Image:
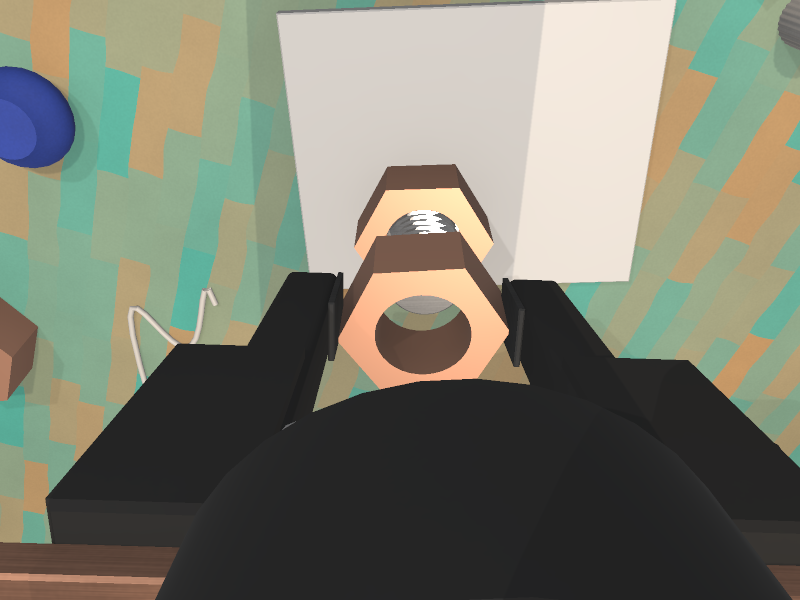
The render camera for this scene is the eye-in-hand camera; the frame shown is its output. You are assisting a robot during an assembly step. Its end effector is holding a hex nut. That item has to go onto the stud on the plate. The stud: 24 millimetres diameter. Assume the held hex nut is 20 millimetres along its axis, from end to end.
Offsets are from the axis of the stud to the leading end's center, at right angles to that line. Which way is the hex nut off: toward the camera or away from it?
Away from the camera, 0.7 mm.

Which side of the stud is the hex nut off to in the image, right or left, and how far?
Left, 1.2 mm

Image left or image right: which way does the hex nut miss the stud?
Image left

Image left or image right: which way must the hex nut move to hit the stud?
Image right
